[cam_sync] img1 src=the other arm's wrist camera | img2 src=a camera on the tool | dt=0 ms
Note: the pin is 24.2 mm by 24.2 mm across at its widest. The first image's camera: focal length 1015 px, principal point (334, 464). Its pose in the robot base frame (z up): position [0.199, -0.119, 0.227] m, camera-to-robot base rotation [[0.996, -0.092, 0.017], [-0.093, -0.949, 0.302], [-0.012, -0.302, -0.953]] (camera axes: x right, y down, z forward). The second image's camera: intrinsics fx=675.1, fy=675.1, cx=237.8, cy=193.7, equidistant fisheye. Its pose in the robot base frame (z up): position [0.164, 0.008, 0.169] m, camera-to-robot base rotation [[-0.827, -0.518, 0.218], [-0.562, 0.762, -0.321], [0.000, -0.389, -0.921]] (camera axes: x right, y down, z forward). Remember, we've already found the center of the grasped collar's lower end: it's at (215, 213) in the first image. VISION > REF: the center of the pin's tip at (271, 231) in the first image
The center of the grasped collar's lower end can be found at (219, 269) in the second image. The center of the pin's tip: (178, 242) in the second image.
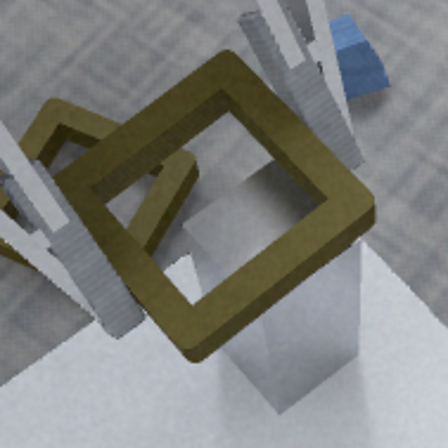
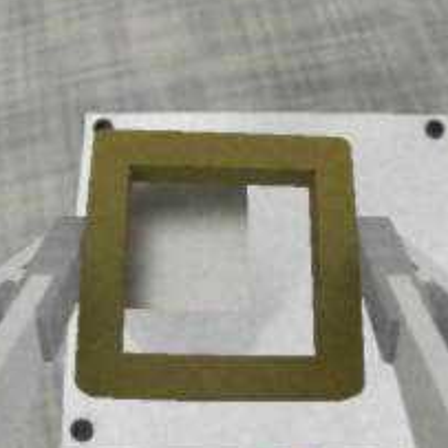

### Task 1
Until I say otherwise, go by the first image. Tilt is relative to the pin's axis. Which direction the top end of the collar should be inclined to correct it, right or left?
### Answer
It should be inclined to the right.
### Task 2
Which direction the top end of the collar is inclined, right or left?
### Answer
It is inclined to the left.
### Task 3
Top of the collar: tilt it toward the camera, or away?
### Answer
Away
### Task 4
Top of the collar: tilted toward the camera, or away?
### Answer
Toward
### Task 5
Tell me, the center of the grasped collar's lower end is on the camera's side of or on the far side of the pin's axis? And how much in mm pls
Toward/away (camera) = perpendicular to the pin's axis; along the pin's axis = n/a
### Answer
far side, 2 mm
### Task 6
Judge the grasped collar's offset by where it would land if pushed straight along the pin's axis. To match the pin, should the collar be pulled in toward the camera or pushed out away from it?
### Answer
Pulled in
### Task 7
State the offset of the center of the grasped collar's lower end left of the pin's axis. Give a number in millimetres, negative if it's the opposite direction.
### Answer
10
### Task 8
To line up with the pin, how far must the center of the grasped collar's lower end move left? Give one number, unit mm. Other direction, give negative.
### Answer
-10
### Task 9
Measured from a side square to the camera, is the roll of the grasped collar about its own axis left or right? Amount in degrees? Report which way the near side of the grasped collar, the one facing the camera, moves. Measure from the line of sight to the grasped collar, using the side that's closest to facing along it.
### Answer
right, 19.6 degrees
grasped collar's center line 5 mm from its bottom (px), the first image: (210, 199)
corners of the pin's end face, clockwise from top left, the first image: (181, 224), (281, 153), (362, 238), (261, 312)
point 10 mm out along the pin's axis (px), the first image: (267, 202)
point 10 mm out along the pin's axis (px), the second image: (173, 222)
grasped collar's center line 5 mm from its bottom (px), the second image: (221, 261)
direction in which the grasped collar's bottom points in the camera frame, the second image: [-0.08, 0.39, 0.92]
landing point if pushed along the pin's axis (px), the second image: (220, 279)
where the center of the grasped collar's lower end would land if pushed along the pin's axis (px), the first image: (218, 229)
